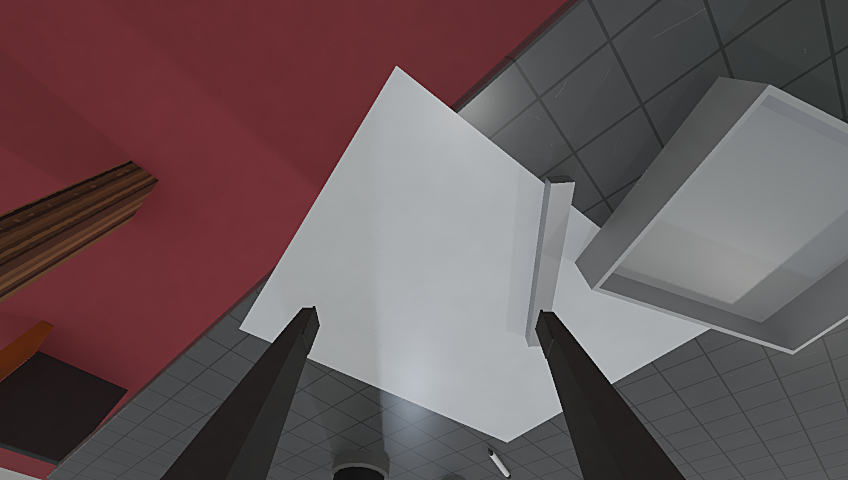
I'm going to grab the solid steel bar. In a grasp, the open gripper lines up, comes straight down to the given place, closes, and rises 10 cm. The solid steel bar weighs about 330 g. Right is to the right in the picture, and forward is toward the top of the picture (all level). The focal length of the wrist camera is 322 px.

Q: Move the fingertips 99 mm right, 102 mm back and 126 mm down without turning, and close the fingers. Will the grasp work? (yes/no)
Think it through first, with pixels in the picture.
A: Open fingertips: [479, 295] and [585, 297]
Their height above the table: 7 mm
Way in: clear.
The fingers overlap it by 7 mm from their tips.
Width at the pads: 16 mm
Once gripped, the pads press on it head-on.
Weight: about 330 g
Center of mass: [545, 273], 28 mm horizontally from the middle of where it's gripped
The pads can hold that.
Answer: yes
